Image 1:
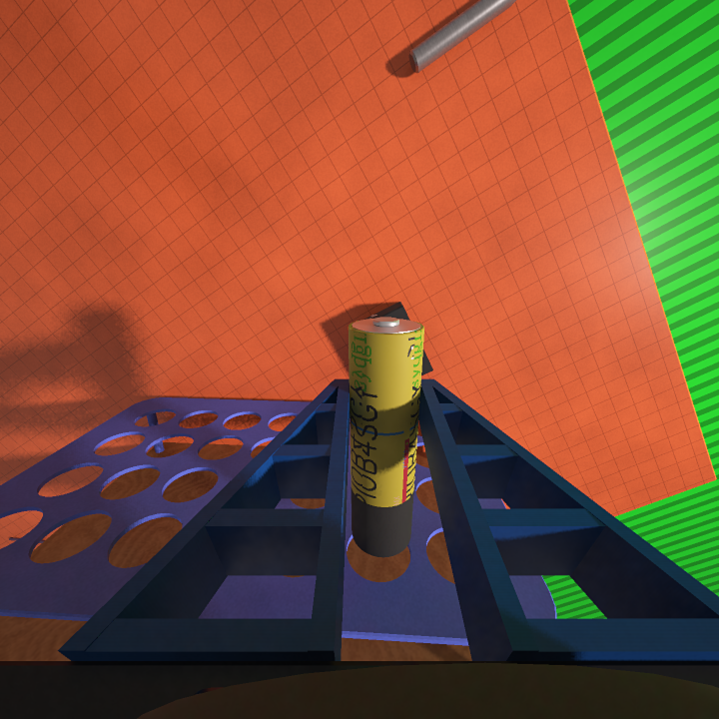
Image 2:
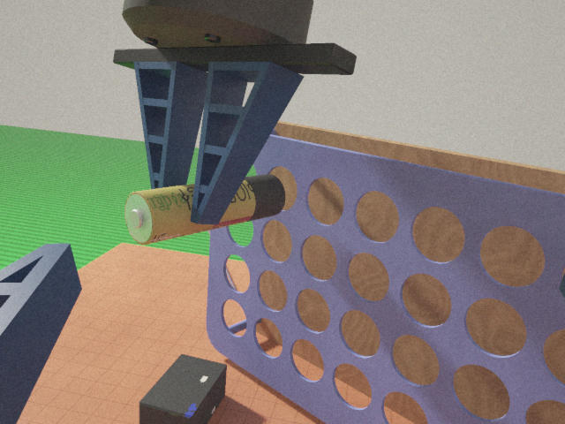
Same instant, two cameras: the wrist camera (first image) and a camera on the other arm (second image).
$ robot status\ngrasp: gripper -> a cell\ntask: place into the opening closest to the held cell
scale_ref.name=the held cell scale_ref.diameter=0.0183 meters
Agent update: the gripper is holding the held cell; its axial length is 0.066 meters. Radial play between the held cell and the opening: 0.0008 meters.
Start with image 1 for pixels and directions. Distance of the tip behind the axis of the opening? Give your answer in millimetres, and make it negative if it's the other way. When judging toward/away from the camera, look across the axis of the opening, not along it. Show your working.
Image 1: tip at (381, 530), opening at (378, 549)
Image 2: tip at (270, 194), opening at (280, 188)
Let g be the gap along the axis, d the offset away from image 1's camera, and s the offset to the right in image 1
s ≈ 0.6 mm
In image 1 it looks 5.1 mm out along the axis: 0.63 g + 0.77 d = 5.1
In image 2 it looks 1.9 mm across the axis (down is positive): 0.93 d - 0.38 s = 1.9
Solving: g = 5.3 mm, d = 2.3 mm
Answer: +2.3
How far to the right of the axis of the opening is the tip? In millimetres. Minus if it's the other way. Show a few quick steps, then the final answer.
Tip at (381, 530), opening at (378, 549)
Gap along the axis ≈ 5.2 mm
Pushed straight in, it lands at (380, 543)
Its miss has a component of 1.9 px to the right
Scale that way ≈ 3.22 px/mm
Offset = 1.9 / 3.22 = 0.6 mm
Answer: +0.6
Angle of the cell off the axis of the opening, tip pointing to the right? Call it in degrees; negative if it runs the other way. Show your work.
Tip at (381, 530)
50 mm back along its center line: (384, 381)
If it were straight, that would be at (387, 381)
The difference has a component of 2.9 px to the left
At about 3.9 px/mm, that's 2.9 / 3.9 = 0.7 mm
Its tail end leans asin(0.7 / 50) = 1° that way, so its tip points to the right
Answer: +1
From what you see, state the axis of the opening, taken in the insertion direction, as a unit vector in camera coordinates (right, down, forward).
[-0.01, 0.95, 0.32]
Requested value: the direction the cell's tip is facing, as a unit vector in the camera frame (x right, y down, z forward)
[0.01, 0.95, 0.32]
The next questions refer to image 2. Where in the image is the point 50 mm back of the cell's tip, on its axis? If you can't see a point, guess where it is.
(174, 211)
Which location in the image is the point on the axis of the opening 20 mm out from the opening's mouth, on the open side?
(246, 194)
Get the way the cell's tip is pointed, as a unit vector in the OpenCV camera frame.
[0.67, -0.15, 0.73]
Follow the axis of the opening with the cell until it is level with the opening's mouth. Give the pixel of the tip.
(278, 193)
